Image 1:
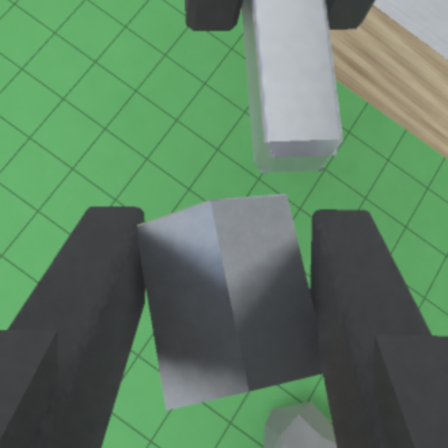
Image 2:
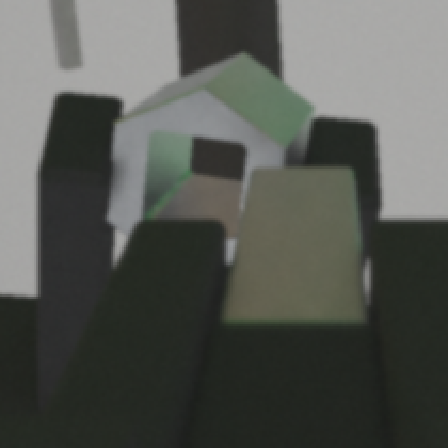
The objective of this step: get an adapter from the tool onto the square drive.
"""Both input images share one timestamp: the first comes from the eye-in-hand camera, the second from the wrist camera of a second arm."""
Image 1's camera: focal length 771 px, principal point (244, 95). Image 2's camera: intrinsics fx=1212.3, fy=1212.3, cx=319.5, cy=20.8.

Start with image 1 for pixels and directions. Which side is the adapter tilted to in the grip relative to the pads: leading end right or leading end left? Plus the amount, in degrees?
Left, 13°
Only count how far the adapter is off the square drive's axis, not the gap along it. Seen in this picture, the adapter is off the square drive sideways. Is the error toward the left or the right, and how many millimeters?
Toward the left, 14 mm
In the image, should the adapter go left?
No
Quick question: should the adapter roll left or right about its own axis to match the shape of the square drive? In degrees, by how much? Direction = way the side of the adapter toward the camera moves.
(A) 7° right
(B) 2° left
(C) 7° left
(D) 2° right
A
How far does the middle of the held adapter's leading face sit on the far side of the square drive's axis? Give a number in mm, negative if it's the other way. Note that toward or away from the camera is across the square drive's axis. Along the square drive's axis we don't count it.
-1
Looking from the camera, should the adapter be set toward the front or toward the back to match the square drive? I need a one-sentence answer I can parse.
It should be set toward the back.
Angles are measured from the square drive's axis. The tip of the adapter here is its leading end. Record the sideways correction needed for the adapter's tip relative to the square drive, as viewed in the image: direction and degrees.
Right, 8°
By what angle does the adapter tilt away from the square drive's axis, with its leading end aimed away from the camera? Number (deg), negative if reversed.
-1
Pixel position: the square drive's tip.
(298, 164)
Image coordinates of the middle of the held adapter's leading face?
(212, 217)
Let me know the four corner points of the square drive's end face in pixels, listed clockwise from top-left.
(271, 156), (337, 153), (322, 171), (261, 174)
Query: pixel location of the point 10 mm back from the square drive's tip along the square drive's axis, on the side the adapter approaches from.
(304, 225)
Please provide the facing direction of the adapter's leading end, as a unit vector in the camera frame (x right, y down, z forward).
[-0.21, -0.92, 0.34]
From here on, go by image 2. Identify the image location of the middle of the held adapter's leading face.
(193, 185)
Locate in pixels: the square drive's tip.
(302, 213)
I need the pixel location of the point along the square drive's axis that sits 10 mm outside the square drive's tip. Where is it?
(303, 190)
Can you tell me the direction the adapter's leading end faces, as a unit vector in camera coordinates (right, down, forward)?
[-0.14, 0.14, -0.98]
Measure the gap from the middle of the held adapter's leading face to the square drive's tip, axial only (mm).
8 mm
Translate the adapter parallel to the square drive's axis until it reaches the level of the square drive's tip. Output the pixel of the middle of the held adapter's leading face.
(187, 202)
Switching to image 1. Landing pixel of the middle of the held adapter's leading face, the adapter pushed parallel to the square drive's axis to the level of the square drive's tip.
(209, 169)
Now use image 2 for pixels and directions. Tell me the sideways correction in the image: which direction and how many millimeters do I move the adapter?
Right, 14 mm
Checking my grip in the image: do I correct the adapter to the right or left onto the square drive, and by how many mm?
Right, 14 mm
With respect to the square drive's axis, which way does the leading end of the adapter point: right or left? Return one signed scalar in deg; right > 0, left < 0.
-8
